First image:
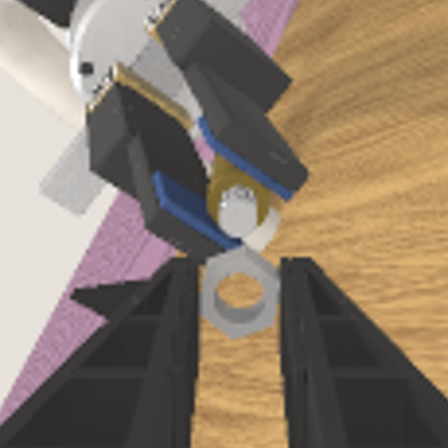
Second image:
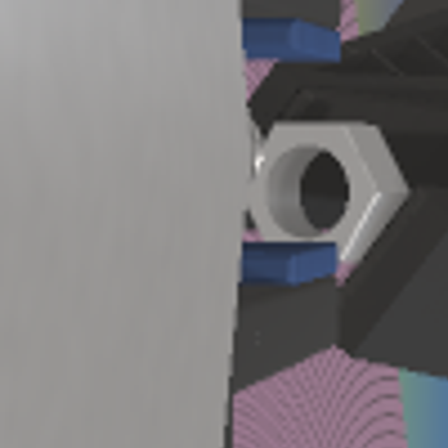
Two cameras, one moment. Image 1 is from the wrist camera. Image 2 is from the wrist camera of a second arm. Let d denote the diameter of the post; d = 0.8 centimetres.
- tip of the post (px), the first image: (238, 219)
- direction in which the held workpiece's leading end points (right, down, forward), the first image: [0.02, -0.14, 0.99]
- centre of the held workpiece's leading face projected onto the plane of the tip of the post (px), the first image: (240, 244)
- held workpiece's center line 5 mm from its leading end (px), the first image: (239, 294)
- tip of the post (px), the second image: (223, 151)
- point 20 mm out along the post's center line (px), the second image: (328, 152)
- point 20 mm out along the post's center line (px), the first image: (237, 250)
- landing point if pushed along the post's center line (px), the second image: (184, 195)

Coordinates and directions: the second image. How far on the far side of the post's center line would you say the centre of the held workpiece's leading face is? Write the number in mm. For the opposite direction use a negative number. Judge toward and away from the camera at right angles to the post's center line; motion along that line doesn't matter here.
3.7

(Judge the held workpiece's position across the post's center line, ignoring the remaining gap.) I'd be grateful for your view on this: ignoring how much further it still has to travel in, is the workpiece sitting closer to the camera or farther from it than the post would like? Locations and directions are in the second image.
farther
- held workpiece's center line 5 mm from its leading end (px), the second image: (331, 192)
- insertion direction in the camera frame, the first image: [0.00, -0.14, 0.99]
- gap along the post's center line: 22.8 mm
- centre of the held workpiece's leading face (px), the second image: (306, 191)
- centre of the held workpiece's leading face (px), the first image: (240, 284)

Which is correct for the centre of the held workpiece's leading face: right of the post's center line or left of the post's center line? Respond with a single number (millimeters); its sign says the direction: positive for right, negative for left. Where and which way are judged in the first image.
0.6

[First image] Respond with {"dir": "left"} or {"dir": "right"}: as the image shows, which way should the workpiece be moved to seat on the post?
{"dir": "left"}
